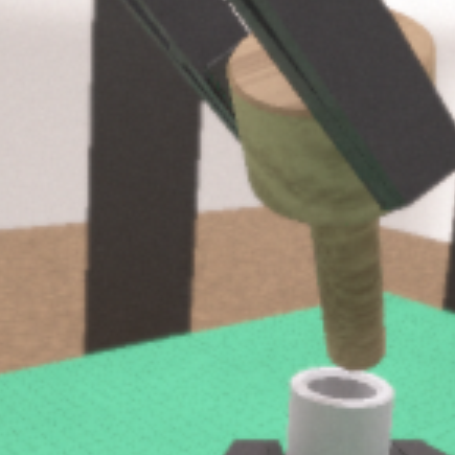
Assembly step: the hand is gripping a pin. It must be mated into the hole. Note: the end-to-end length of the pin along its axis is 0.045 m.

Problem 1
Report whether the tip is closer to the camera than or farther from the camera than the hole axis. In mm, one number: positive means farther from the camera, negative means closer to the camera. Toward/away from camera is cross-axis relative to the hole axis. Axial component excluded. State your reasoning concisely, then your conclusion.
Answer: Tip at (356, 347), hole at (342, 384)
Gap along the axis ≈ 4.8 mm
Pushed straight in, it lands at (353, 381)
Its miss has a component of 3.6 px farther from the camera
Scale that way ≈ 2.63 px/mm
Offset = 3.6 / 2.63 = 1.4 mm
=> 1.4
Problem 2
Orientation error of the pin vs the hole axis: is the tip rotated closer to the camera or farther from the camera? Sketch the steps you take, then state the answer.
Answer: If it were straight, the pin would be seen about 72° from end-on
It's seen about 37° from end-on
Its tail end leans 72 - 37 = 35° closer to the camera, so its tip points farther from the camera
=> Farther
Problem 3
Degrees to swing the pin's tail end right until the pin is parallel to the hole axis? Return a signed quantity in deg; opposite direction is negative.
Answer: 6
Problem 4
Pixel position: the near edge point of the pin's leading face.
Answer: (356, 371)
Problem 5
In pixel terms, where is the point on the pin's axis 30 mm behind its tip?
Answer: (340, 175)
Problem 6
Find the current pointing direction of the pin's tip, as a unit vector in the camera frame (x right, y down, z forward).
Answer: [0.18, 0.72, 0.67]
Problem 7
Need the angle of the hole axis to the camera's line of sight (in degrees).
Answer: 70°
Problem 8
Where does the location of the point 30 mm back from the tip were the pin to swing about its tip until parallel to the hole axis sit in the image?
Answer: (373, 120)
